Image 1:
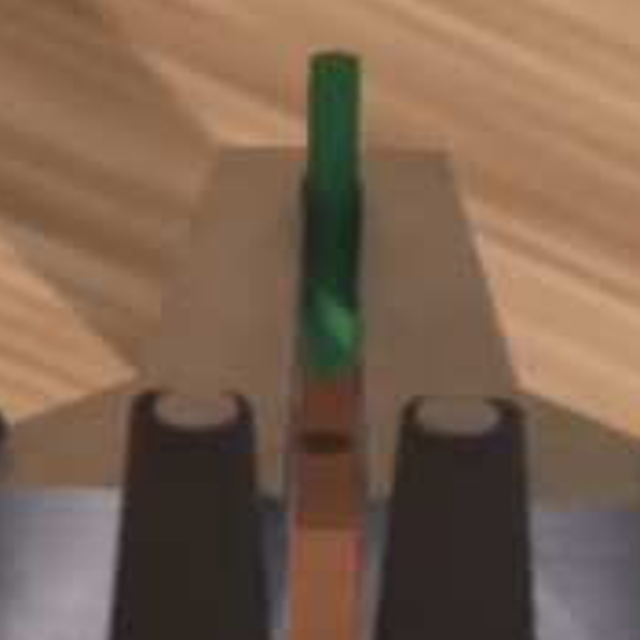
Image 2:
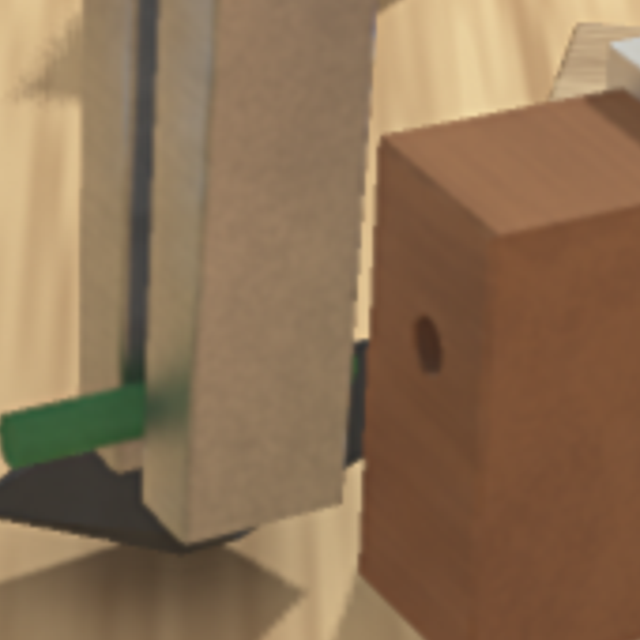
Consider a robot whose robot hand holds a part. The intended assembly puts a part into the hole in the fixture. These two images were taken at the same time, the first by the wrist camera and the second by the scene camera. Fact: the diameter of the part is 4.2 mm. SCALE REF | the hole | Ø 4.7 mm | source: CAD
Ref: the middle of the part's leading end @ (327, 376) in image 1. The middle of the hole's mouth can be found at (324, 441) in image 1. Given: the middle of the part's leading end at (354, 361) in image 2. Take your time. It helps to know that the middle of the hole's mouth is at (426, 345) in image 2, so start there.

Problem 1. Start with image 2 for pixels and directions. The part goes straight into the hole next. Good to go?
Yes. It's lined up and straight, so guide it straight in.
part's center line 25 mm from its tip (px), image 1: (333, 93)
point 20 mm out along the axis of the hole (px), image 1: (330, 222)
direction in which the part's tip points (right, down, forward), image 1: [-0.01, 0.95, 0.32]
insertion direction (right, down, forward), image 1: [-0.02, 0.95, 0.32]
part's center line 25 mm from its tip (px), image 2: (45, 432)
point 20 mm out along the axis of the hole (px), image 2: (187, 401)
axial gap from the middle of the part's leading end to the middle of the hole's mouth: 6.1 mm
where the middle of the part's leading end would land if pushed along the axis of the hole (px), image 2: (426, 344)
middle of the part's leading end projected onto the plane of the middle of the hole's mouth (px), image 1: (325, 441)

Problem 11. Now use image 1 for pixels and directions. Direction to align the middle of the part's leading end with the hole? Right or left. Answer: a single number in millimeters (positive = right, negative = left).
-0.1

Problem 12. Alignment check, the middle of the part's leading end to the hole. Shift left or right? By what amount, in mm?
left, 0.1 mm
